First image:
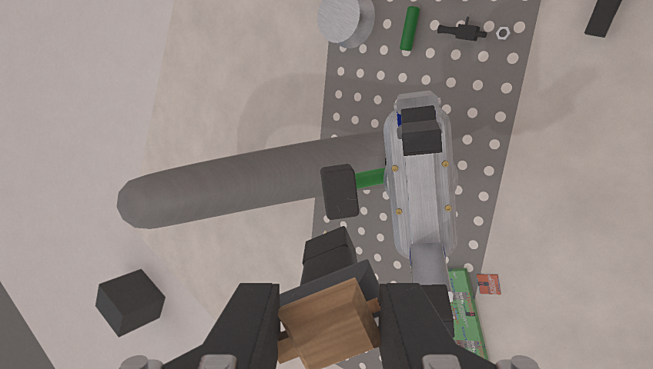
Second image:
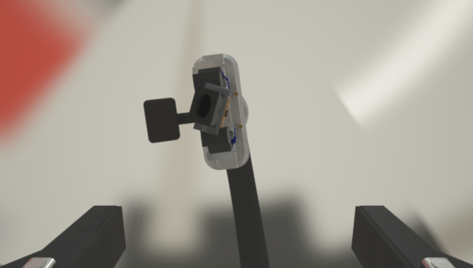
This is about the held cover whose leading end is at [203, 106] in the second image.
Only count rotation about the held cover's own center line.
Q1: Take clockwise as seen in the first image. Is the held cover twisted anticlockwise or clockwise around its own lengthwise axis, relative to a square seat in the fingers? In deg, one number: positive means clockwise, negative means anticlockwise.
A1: -24
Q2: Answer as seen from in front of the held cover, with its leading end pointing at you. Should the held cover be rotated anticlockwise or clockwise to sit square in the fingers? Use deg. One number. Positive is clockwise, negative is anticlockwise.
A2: -24
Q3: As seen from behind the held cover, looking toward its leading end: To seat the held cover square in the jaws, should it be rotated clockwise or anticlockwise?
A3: Clockwise
